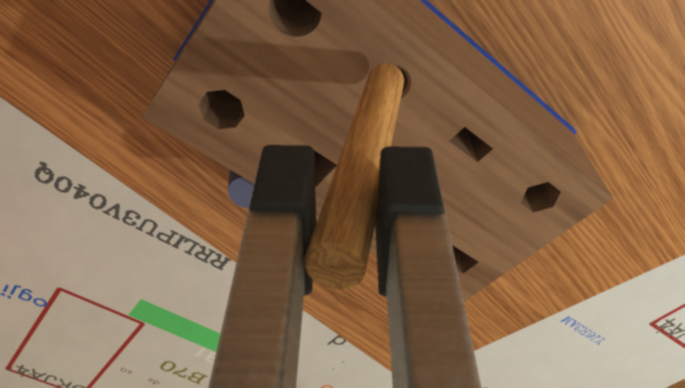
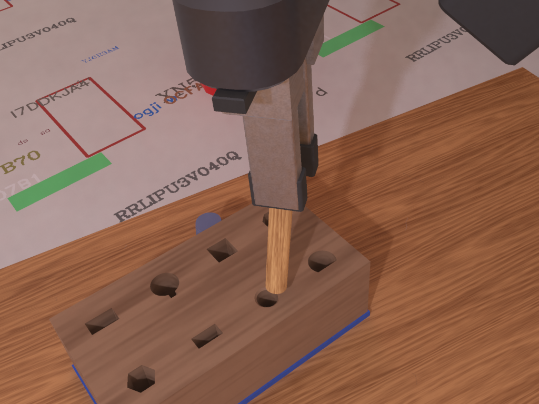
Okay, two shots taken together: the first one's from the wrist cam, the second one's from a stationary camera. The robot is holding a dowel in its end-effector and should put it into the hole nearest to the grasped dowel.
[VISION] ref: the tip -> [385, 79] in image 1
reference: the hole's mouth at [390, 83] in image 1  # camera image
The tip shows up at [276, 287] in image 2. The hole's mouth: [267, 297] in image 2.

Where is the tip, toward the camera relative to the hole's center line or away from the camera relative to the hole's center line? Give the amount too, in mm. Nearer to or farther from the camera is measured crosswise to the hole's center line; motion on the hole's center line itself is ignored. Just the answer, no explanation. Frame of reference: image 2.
0 mm
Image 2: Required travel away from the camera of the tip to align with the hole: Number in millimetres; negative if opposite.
0
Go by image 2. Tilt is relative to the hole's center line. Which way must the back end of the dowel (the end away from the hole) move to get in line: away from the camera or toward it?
Toward it
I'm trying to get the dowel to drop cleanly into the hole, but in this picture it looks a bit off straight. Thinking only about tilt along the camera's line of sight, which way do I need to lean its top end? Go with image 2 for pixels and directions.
Toward the camera
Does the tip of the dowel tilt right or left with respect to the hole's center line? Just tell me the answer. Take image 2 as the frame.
left
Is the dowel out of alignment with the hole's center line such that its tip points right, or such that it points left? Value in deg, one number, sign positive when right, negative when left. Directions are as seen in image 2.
-7
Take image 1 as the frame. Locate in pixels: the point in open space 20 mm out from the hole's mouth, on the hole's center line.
[394, 114]
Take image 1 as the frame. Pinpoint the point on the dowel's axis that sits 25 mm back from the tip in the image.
[376, 115]
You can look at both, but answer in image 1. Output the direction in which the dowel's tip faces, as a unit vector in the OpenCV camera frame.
[0.17, -0.56, 0.81]
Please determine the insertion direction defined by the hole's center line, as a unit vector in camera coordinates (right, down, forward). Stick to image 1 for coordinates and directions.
[0.01, -0.62, 0.78]
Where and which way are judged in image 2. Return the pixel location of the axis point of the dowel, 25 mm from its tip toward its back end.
[278, 251]
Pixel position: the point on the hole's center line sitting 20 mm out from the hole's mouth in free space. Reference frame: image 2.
[264, 273]
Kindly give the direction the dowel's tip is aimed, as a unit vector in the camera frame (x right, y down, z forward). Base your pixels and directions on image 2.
[-0.04, 0.80, 0.60]
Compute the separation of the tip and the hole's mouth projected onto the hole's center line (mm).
7
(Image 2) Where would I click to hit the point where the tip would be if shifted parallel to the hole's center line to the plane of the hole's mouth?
[276, 295]
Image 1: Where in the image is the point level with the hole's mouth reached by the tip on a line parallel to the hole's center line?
[384, 69]
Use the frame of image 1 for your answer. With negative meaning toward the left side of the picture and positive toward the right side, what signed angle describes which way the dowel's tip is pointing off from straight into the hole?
+8°
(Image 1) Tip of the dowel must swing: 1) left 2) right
1
